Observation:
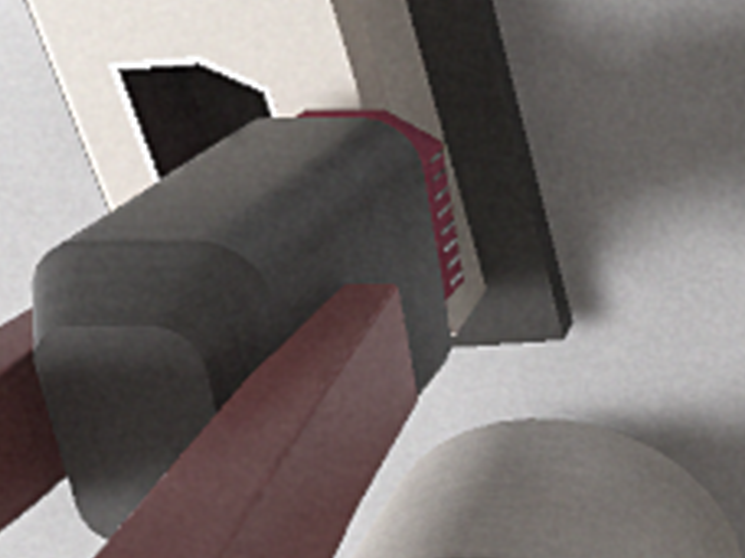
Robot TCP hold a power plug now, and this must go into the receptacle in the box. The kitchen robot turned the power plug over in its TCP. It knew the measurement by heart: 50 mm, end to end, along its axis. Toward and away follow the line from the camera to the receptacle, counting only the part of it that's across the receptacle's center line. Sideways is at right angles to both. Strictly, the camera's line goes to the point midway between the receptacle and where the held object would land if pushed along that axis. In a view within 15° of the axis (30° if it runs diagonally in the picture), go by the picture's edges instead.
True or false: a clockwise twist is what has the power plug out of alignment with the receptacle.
True
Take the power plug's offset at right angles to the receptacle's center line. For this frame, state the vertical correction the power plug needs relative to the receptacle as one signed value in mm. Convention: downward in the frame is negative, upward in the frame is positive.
+15.2 mm
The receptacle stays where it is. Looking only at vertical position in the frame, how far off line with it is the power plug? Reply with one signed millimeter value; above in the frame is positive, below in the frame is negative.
-15.2 mm
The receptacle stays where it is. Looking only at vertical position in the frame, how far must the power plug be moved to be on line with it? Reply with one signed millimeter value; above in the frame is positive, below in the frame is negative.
+15.2 mm
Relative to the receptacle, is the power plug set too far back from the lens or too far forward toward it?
Too far forward toward the lens, 10.3 mm.
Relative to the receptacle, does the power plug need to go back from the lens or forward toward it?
Back from the lens, 10.3 mm.
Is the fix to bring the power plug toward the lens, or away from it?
Away from the lens, 10.3 mm.
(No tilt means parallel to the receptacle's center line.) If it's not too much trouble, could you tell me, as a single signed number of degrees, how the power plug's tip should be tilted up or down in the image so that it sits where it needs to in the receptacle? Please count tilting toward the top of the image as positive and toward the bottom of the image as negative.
+4°
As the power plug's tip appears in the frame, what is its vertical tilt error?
Tip tilted down
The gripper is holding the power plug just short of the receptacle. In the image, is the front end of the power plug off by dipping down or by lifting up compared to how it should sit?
down
